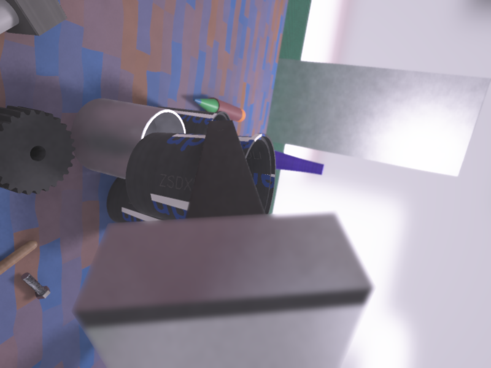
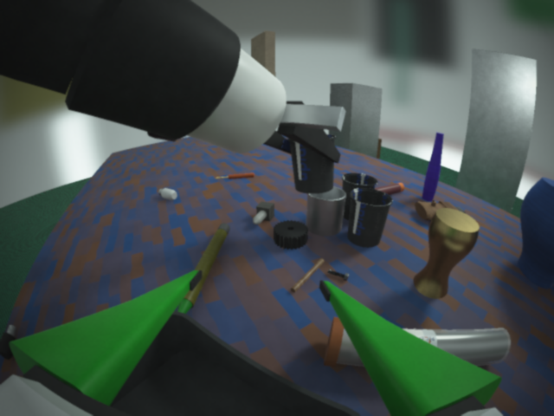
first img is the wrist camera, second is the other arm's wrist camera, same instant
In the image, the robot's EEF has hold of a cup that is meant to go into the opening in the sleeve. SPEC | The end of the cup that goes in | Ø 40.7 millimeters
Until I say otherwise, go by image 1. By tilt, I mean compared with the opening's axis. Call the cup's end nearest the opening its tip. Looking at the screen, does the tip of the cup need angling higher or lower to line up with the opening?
Higher

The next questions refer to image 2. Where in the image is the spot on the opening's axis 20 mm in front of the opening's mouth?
(328, 175)

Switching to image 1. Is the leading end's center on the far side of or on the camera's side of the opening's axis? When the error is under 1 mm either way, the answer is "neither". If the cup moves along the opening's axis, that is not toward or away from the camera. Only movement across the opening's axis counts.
camera's side

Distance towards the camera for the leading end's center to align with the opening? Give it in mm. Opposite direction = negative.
-23.0

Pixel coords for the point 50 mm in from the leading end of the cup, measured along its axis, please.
(250, 189)

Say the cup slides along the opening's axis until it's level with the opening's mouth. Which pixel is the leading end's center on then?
(133, 168)

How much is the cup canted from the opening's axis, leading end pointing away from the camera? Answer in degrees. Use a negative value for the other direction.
4

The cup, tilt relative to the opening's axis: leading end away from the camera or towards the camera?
away

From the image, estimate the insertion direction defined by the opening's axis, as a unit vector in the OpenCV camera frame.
[-0.93, -0.22, 0.30]

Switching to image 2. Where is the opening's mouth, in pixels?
(326, 192)

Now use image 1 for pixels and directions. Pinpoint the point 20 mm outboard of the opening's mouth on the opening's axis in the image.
(195, 155)

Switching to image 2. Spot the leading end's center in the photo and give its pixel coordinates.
(314, 187)

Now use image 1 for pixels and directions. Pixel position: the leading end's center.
(156, 173)

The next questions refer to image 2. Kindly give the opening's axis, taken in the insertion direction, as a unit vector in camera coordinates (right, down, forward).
[0.00, 0.89, 0.46]

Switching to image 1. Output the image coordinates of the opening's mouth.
(165, 149)

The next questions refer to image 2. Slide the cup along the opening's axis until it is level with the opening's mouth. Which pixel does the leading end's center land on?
(313, 199)

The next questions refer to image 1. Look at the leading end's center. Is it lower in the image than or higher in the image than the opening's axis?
lower

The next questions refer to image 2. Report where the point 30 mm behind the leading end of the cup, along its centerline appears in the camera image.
(313, 159)
